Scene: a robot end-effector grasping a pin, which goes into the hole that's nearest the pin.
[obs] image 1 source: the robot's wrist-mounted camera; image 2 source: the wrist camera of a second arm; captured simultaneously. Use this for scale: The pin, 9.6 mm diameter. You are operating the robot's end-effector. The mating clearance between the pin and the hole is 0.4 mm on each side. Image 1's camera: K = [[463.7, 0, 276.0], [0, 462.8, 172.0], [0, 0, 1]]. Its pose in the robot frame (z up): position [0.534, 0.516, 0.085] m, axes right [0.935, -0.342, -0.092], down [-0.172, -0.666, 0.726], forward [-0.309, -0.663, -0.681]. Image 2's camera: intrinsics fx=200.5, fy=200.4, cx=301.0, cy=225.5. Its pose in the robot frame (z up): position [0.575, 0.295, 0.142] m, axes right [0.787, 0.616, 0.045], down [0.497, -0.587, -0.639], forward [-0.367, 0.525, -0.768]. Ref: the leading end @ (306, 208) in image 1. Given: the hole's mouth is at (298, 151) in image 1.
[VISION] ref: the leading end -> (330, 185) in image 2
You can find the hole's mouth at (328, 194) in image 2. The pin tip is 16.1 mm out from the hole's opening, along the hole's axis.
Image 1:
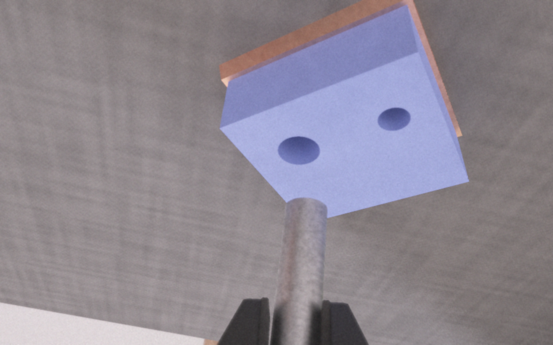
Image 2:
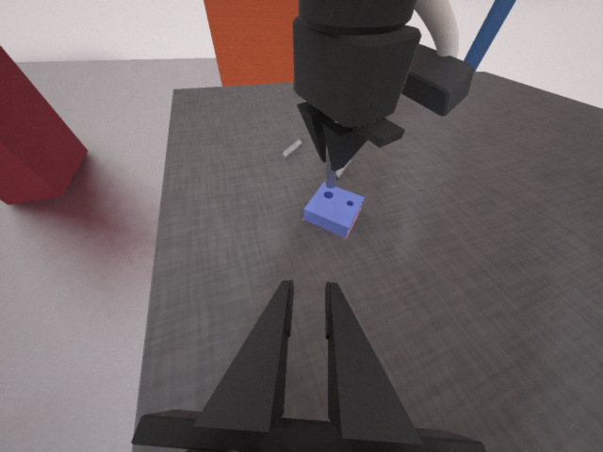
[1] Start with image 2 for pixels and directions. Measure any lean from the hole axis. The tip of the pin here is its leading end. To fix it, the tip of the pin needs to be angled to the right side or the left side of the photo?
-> It needs to be angled to the left side.
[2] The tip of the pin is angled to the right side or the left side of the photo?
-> It is angled to the right side.
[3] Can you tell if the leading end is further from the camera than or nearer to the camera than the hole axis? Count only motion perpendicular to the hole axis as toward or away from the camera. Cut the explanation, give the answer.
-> Nearer
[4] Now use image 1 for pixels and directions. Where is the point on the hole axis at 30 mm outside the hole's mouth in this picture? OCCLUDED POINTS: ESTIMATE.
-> (295, 259)
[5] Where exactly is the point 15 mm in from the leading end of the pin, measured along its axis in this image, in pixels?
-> (301, 270)
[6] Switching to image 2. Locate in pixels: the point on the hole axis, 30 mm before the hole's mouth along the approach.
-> (332, 171)
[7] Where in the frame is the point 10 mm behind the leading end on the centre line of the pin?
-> (330, 177)
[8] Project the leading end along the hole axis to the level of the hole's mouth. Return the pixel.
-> (328, 196)
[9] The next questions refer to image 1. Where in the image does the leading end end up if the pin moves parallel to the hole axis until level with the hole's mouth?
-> (307, 155)
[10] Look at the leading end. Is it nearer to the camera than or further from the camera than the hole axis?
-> Further
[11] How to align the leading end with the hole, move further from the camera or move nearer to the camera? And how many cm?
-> 0.15 cm nearer
